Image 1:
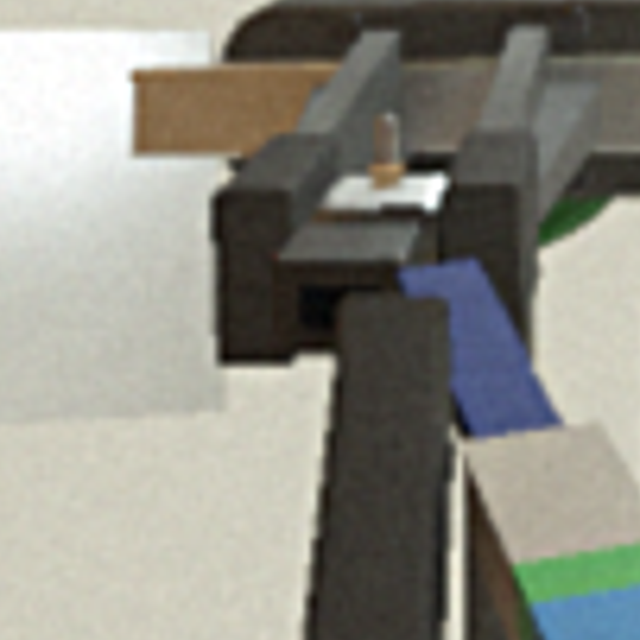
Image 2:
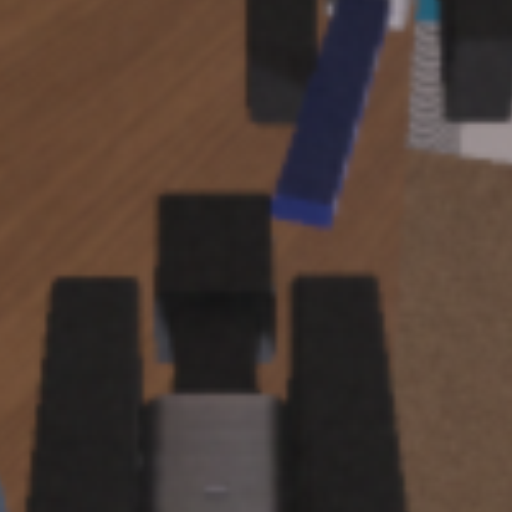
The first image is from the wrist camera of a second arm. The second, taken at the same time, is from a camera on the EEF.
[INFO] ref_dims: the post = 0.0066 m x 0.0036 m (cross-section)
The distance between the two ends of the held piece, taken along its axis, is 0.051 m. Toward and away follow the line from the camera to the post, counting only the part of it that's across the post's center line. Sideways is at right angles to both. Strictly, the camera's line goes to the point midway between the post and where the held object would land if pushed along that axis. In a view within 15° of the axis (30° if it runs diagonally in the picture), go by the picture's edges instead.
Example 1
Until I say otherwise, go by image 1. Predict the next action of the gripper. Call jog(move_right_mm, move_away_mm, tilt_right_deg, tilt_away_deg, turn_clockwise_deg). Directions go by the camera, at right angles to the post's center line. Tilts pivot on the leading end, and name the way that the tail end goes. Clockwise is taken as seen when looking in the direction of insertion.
jog(8.7, -2.0, -10, -14, 3)
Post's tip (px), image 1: [439, 285]
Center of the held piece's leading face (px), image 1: [339, 309]
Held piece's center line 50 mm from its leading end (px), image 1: [394, 210]
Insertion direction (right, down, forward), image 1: [0.22, 0.23, -0.95]
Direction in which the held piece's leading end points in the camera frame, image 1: [-0.03, 0.07, -1.00]
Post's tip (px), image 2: [301, 211]
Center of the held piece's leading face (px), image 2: [214, 226]
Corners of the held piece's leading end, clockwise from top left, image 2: [157, 191], [270, 190], [270, 259], [158, 260]
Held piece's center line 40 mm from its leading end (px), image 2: [216, 491]
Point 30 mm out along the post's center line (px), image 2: [237, 423]
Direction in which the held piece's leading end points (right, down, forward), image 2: [0.00, -0.48, 0.88]
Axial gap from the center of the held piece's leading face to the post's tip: 8.9 mm
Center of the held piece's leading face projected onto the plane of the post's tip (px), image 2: [234, 169]
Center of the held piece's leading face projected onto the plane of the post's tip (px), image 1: [353, 347]
